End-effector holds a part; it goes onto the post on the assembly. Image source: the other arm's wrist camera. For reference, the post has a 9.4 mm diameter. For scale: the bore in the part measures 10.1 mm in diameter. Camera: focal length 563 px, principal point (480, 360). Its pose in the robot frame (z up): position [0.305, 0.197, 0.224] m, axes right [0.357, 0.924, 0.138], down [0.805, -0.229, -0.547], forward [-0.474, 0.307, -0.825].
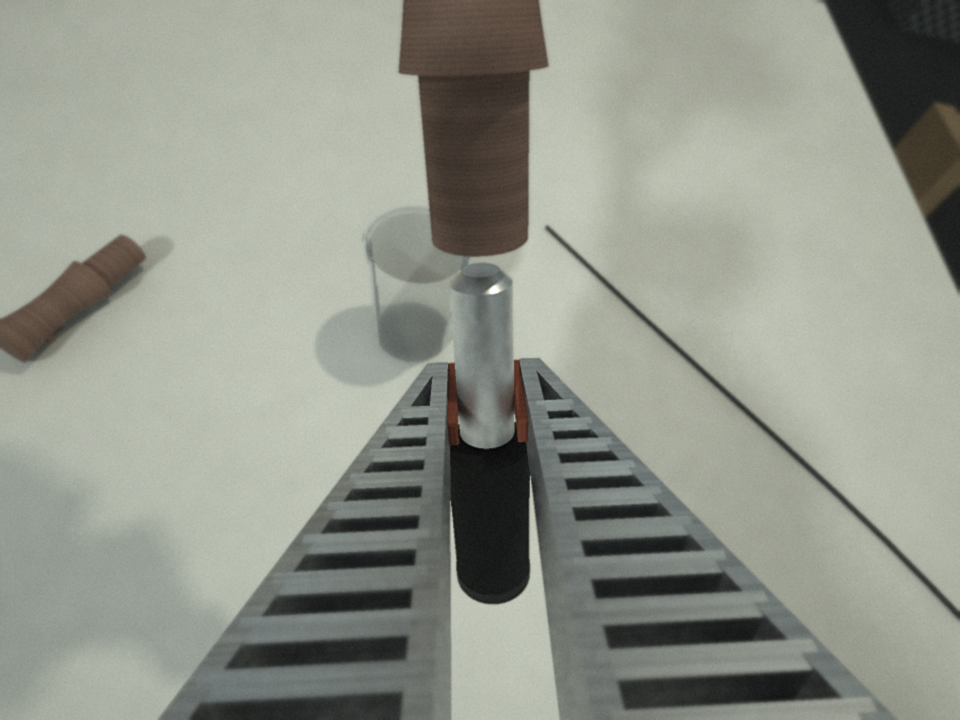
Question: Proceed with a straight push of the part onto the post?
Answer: Yes. It's lined up and straight, so guide it straight on.

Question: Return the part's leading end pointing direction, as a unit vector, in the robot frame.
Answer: [0.46, 0.00, -0.89]

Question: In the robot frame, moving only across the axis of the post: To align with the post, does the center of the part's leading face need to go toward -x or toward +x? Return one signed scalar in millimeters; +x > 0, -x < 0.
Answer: 0

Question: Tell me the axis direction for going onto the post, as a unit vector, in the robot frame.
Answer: [0.46, 0.00, -0.89]
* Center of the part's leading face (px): (480, 240)
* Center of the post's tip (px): (480, 269)
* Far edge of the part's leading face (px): (479, 225)
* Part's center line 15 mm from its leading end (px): (475, 125)
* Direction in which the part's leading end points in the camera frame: [0.04, 0.85, 0.52]
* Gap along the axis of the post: 5 mm
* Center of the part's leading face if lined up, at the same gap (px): (478, 239)
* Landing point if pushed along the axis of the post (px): (481, 270)
